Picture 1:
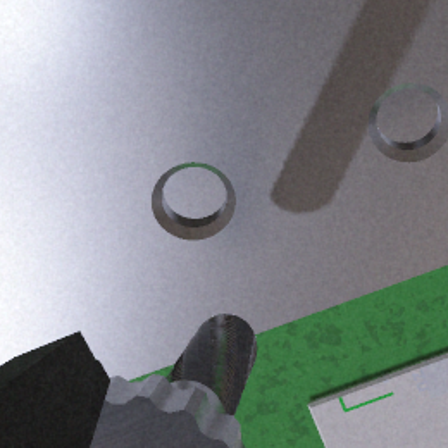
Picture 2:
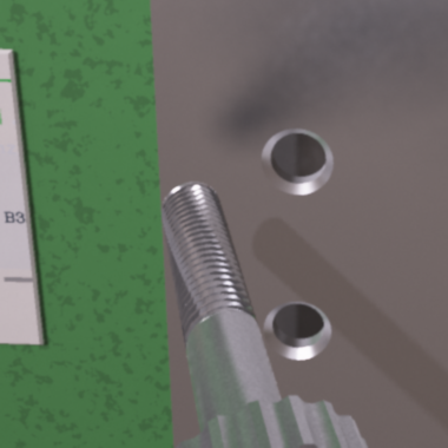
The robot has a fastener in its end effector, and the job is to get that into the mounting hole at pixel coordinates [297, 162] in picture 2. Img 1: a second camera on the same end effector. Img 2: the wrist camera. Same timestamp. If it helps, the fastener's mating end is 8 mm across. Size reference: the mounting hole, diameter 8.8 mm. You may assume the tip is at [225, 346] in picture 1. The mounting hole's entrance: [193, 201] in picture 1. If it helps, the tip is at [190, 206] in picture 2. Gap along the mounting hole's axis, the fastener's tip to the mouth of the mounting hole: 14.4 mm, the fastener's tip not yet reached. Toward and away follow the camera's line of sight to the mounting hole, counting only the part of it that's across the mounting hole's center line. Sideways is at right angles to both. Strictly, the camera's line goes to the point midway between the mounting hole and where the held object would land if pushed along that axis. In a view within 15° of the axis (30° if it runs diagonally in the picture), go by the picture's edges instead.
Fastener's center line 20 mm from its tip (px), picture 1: [199, 396]
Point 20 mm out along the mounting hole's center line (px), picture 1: [181, 284]
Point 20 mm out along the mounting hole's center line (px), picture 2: [275, 228]
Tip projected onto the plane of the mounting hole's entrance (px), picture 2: [215, 160]
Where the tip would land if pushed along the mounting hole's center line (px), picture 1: [229, 281]
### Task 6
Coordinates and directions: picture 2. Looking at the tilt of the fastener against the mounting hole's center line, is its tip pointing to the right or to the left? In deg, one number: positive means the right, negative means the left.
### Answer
-21
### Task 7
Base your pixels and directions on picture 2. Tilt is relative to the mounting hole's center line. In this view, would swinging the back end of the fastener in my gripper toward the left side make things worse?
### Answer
No
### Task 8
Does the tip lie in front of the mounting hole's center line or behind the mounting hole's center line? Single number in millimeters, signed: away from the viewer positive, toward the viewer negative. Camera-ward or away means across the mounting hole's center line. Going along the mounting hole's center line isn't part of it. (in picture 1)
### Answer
11.3
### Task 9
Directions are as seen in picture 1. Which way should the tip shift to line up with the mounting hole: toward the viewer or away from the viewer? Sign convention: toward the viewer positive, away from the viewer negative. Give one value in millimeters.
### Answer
11.3
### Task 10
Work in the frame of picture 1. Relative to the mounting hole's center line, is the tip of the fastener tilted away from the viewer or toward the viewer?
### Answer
Away
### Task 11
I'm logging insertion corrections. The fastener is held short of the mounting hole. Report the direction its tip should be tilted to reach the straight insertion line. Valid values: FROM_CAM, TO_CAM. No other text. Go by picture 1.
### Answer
TO_CAM
